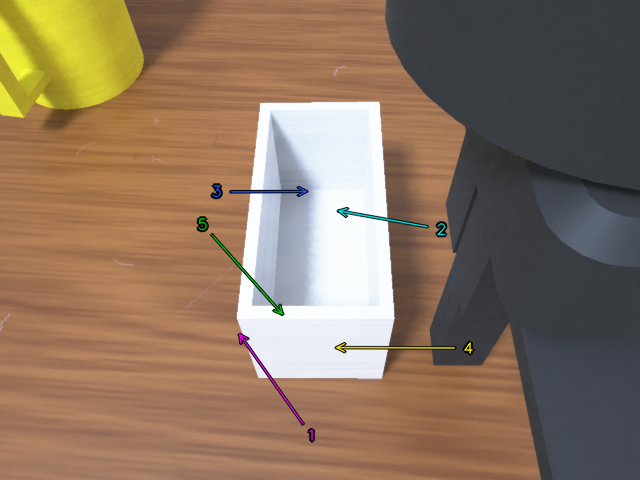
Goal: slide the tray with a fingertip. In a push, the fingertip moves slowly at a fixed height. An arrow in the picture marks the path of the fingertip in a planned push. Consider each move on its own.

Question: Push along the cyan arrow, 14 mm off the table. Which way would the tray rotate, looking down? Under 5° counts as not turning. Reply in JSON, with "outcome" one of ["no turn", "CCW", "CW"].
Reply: {"outcome": "CCW"}

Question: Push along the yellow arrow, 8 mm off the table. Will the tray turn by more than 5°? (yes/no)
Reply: yes

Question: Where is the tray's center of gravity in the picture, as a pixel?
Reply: (320, 242)

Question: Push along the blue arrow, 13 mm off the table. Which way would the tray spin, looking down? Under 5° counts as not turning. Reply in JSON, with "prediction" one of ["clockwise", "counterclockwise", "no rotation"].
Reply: {"prediction": "clockwise"}

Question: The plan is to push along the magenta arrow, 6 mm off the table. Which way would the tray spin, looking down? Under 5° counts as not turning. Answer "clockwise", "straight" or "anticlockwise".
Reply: clockwise
